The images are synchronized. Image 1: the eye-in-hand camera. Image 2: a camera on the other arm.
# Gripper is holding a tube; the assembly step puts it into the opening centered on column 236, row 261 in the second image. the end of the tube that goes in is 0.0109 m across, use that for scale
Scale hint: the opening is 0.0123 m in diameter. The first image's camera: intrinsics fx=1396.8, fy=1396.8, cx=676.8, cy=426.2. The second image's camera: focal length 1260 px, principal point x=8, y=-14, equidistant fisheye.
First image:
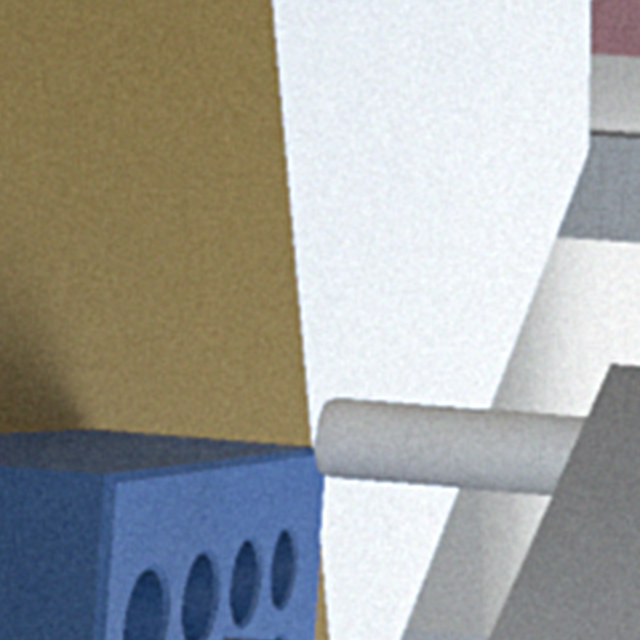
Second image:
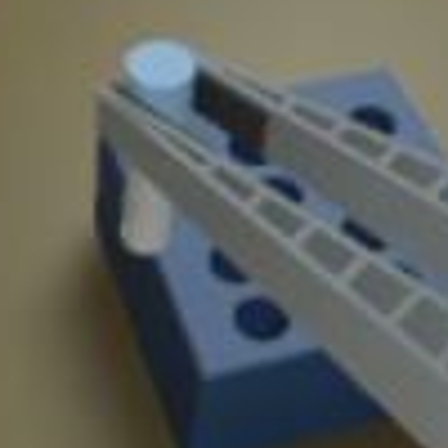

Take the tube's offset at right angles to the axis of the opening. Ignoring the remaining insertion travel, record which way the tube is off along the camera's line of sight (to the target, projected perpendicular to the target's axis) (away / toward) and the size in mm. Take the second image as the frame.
Toward, 8.5 mm
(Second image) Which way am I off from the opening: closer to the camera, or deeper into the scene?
Closer to the camera.
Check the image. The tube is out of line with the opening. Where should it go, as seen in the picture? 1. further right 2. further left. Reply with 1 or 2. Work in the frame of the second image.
1
